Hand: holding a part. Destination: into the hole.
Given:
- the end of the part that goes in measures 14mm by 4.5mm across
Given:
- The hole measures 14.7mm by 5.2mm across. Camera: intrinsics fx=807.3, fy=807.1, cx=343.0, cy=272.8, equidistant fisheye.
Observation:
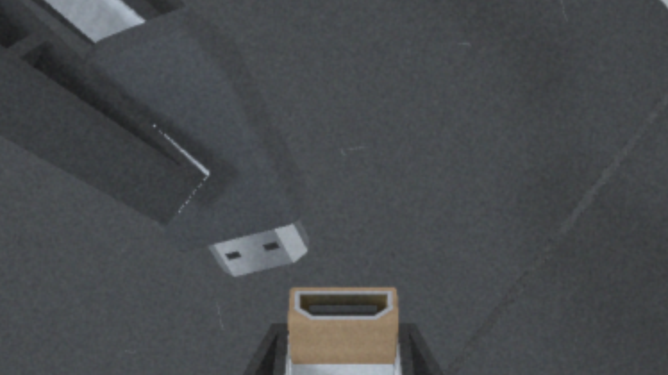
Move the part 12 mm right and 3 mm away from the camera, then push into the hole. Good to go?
Not yet. Tilt the part's rear end 20° right, pivoting on its tip. Turn it 4° counterclockwise, as seen from its rear end. Then make that move, and guide it straight in.
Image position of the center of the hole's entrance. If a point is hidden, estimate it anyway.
(343, 305)
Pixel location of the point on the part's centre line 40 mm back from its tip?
(137, 41)
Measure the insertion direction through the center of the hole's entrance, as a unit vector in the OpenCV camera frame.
[0.00, 0.74, 0.67]
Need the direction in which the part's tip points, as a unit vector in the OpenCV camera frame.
[0.35, 0.67, 0.65]
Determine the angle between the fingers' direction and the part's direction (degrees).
37°
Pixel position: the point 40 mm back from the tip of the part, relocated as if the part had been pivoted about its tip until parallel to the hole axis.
(247, 14)
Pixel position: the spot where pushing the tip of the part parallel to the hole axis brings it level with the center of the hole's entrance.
(271, 321)
